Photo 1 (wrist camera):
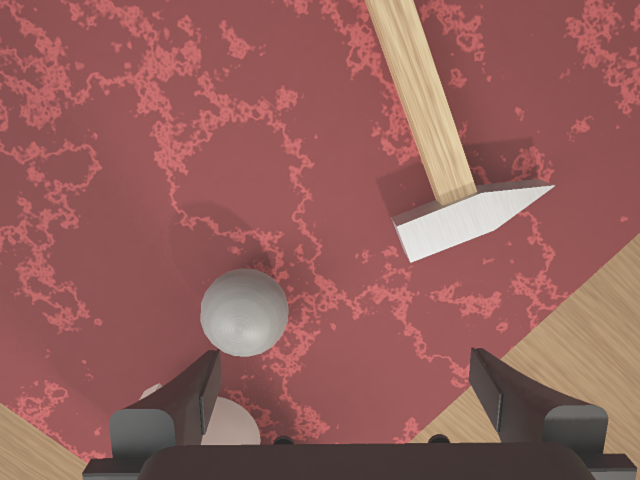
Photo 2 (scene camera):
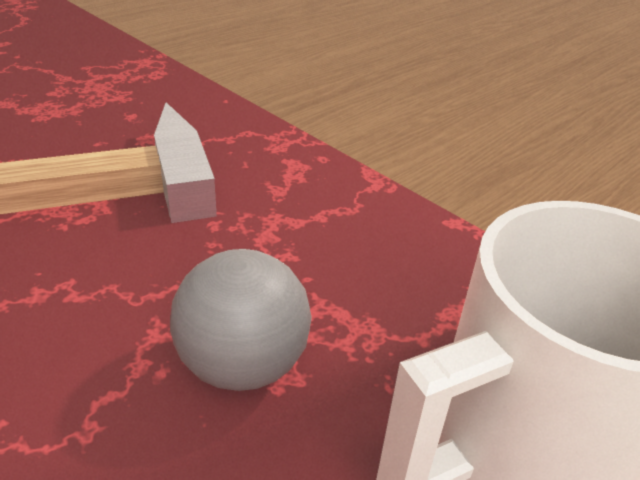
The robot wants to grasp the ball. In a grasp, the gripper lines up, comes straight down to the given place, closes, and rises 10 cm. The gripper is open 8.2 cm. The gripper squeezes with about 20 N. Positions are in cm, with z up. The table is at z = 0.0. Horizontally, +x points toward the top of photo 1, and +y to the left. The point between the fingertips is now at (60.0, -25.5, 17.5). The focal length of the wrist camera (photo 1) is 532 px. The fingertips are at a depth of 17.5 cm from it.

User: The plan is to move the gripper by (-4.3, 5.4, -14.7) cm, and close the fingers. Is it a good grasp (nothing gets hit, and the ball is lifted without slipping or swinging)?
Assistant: Yes

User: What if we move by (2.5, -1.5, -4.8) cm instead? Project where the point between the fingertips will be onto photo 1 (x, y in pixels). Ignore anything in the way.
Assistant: (376, 250)

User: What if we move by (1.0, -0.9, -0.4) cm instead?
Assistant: (373, 331)

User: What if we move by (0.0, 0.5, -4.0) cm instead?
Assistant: (328, 316)

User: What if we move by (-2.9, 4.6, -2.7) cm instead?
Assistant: (223, 397)

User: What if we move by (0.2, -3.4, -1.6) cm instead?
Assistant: (438, 336)

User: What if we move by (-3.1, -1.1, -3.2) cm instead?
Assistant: (367, 394)

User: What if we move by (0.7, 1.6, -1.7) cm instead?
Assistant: (299, 323)

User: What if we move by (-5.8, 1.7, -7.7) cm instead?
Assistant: (301, 394)
